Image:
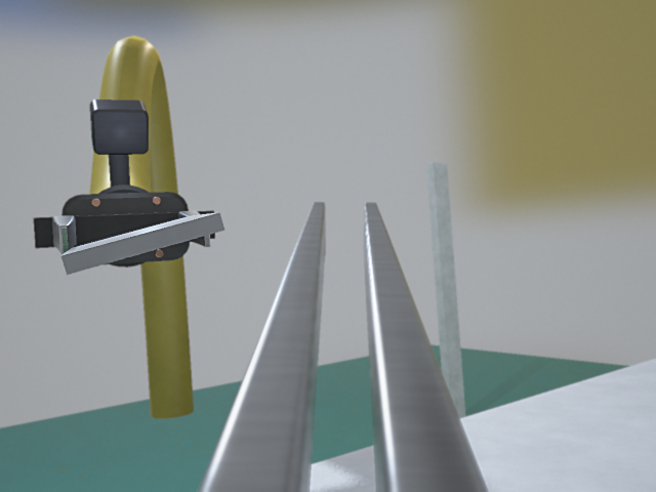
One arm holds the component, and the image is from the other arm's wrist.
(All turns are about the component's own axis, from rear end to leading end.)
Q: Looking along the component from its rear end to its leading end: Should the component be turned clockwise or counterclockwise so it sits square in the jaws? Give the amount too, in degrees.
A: 13 degrees counterclockwise
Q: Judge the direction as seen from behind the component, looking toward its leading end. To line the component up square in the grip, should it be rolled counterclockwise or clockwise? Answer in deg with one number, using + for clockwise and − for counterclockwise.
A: -13
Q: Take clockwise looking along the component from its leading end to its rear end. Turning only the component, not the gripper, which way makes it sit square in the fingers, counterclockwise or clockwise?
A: clockwise
